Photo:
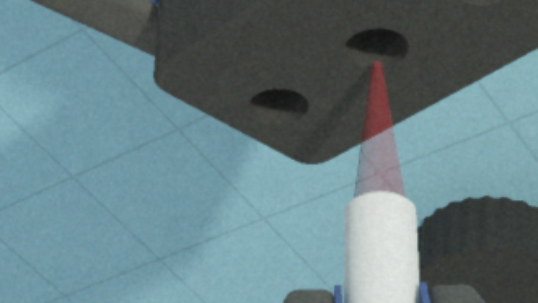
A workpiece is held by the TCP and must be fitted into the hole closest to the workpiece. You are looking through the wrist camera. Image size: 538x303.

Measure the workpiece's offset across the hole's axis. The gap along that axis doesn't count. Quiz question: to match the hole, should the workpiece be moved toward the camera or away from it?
Toward it

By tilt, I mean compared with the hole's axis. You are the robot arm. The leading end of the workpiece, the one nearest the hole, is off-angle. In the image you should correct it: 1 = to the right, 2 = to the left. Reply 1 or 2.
2

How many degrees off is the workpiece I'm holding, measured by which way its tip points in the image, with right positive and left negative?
3°

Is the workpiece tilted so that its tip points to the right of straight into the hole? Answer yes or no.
yes
